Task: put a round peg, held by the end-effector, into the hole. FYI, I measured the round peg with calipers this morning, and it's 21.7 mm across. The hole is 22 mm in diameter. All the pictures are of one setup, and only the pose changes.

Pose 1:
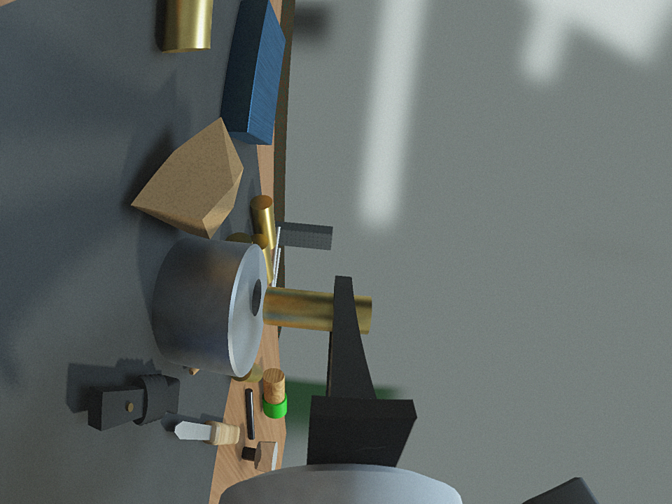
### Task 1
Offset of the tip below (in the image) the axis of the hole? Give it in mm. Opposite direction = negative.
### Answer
3.7

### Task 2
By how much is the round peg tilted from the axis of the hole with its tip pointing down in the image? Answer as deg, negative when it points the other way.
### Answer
0.3
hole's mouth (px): [256, 297]
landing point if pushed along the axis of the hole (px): [255, 303]

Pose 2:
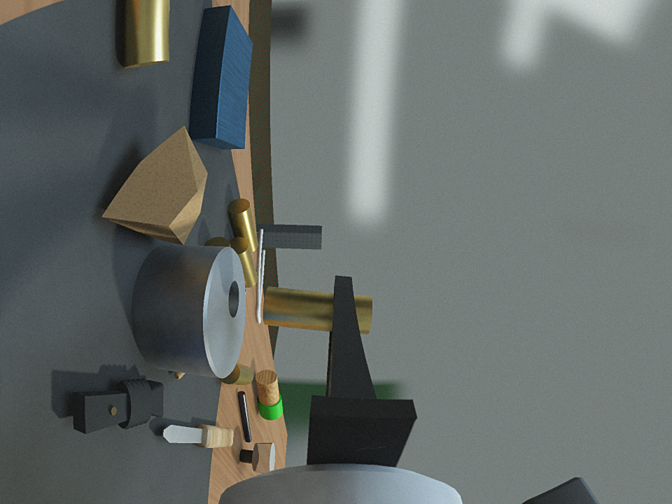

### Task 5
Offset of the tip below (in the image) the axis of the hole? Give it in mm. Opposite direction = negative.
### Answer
2.5

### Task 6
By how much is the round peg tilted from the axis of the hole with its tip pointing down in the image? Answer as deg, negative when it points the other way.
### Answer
-3.6
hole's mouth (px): [234, 299]
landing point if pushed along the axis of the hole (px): [231, 303]

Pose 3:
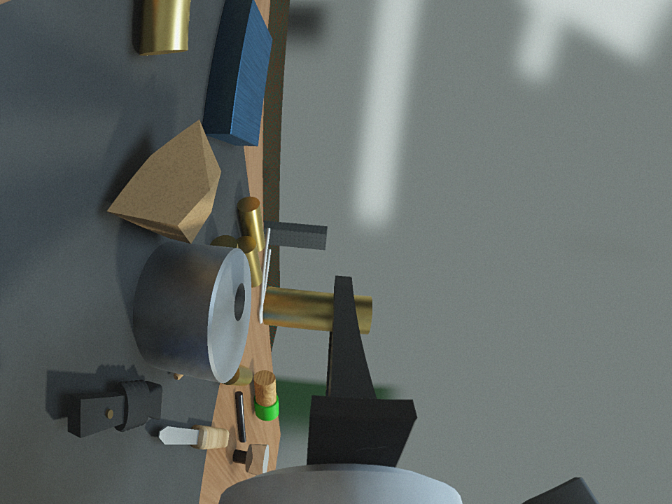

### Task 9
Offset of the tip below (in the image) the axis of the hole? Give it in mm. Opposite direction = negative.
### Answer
0.0

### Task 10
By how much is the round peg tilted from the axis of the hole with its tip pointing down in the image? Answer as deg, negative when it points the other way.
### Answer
0.0
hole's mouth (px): [239, 302]
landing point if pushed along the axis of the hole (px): [239, 302]

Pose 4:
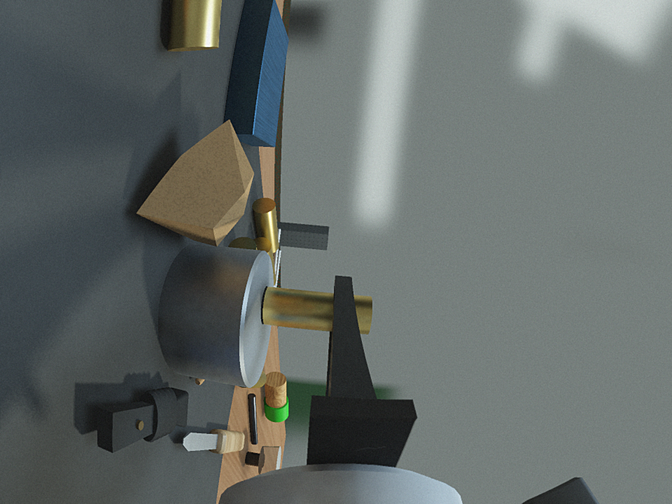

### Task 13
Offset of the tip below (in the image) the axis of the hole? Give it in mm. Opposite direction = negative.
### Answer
0.0

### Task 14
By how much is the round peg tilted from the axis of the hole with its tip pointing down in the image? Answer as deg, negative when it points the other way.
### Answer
0.0
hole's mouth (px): [265, 305]
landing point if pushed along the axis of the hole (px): [265, 305]

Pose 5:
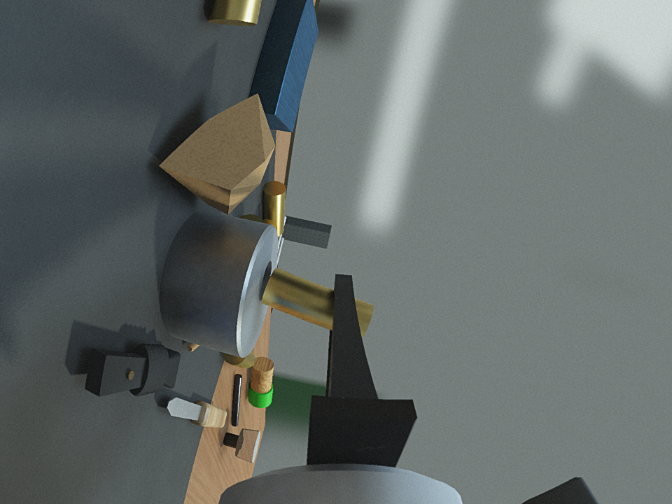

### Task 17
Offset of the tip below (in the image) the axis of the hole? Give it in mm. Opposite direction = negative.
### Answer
3.1

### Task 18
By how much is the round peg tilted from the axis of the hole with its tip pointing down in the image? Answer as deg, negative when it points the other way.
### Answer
-8.9
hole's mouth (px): [266, 279]
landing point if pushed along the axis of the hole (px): [264, 284]

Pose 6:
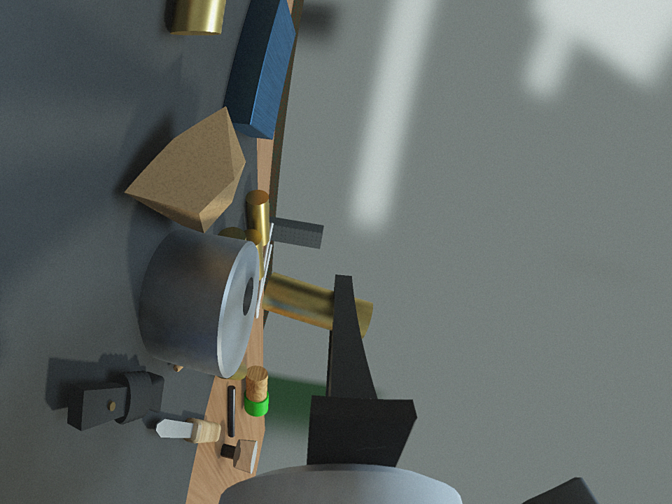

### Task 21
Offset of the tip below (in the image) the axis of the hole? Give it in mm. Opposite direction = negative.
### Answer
-5.5

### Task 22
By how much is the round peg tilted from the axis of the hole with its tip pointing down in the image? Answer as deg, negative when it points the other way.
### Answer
-7.8
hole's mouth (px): [248, 296]
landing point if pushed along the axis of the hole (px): [250, 286]

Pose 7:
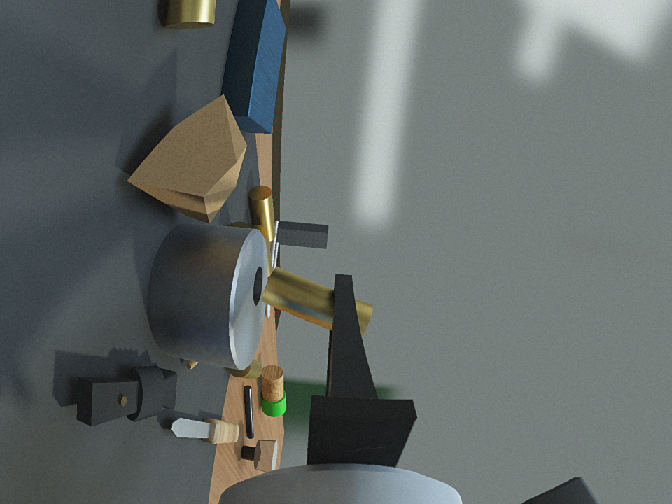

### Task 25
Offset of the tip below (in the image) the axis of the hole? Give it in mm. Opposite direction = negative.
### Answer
-1.6

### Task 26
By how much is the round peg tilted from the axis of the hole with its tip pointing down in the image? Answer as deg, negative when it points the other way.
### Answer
-16.5
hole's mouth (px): [258, 286]
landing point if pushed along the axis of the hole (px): [259, 283]

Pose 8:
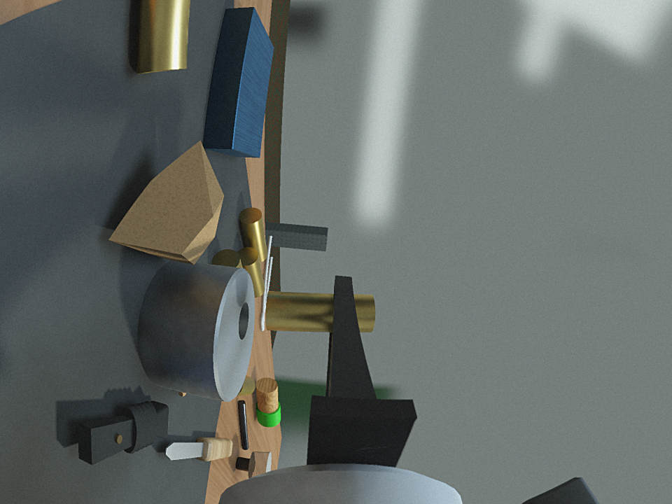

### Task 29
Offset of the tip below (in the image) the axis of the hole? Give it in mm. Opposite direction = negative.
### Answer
-7.5

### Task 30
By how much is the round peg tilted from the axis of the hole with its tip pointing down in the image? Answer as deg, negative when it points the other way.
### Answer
4.1
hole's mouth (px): [243, 320]
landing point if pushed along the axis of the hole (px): [243, 307]
